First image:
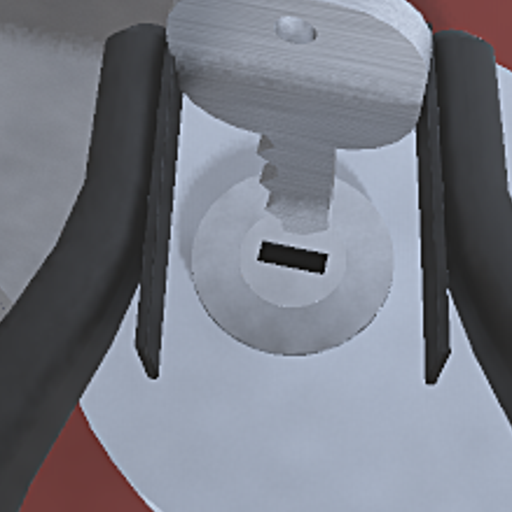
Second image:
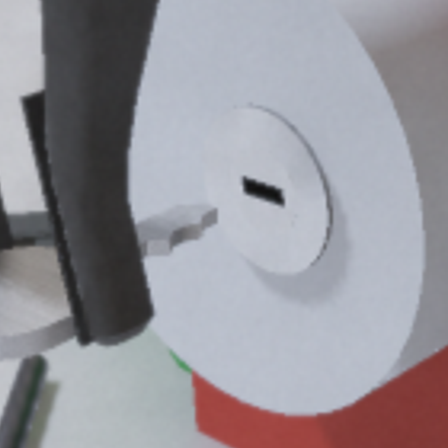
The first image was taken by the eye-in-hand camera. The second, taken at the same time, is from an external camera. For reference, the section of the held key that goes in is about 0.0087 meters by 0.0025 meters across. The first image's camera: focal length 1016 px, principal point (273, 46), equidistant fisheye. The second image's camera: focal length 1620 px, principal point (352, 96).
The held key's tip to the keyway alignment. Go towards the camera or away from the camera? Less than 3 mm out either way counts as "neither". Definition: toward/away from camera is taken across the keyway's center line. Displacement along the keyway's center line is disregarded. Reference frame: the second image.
neither
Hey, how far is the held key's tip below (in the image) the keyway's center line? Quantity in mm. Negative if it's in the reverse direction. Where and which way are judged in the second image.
-0.1
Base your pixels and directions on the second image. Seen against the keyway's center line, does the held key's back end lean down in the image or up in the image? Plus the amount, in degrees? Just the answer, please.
0°
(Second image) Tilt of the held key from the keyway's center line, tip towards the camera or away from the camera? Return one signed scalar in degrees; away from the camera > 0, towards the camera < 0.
0
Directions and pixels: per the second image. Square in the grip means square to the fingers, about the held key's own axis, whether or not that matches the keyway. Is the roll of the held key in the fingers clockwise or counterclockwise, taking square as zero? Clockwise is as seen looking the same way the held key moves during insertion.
clockwise
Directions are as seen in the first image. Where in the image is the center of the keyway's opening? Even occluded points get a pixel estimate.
(292, 257)
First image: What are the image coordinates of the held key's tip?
(294, 224)
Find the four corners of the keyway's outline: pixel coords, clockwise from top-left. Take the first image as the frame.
(262, 240), (328, 254), (323, 274), (256, 260)
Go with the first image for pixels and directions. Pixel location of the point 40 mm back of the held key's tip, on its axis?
(298, 43)
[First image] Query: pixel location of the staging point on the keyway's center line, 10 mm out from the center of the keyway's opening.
(293, 227)
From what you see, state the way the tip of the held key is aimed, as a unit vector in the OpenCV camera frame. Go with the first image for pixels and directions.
[0.01, 0.58, 0.82]
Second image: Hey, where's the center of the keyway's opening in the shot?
(263, 191)
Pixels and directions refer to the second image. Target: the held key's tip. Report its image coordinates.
(211, 213)
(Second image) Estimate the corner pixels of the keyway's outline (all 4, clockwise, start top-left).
(241, 175), (283, 188), (284, 207), (243, 193)
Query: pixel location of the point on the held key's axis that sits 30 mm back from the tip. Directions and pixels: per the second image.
(55, 282)
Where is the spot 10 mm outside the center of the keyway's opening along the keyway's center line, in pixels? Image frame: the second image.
(217, 211)
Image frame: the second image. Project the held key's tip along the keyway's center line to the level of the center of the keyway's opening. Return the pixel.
(262, 190)
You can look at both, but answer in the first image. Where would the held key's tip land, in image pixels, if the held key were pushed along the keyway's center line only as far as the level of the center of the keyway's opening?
(294, 258)
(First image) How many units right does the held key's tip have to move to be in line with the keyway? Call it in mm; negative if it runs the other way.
-0.2
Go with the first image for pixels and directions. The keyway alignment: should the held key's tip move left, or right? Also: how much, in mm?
left, 0.2 mm
